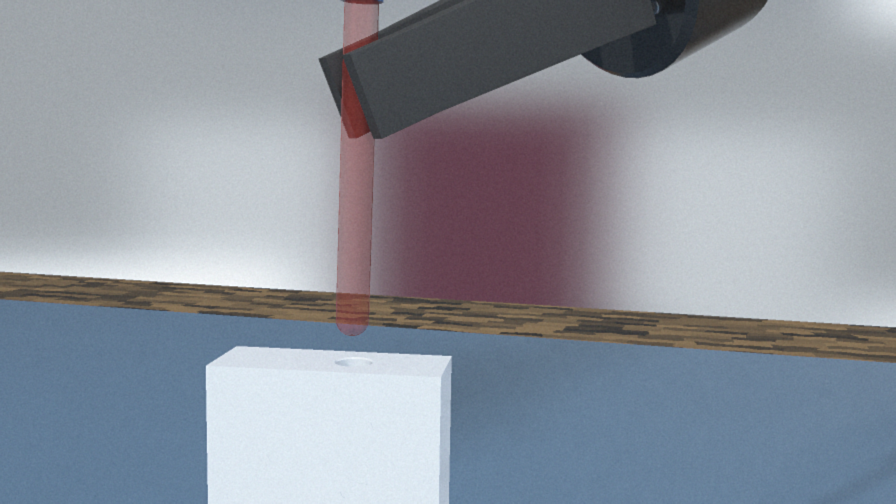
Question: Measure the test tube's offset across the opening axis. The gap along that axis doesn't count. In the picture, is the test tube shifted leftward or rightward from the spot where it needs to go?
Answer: It's shifted leftward.
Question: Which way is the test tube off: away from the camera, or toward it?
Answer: away
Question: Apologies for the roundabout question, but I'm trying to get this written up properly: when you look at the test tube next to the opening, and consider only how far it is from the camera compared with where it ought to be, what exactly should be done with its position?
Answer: Move it closer to the camera
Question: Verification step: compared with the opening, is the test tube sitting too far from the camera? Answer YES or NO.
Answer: YES
